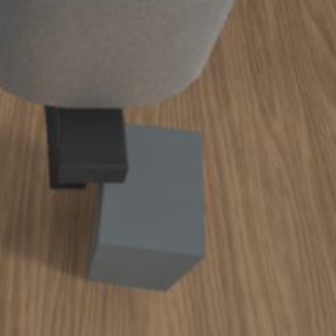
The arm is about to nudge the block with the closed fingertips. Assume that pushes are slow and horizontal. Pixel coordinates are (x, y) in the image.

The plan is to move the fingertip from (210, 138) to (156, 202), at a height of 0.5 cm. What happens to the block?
It slides along with almost no turn.
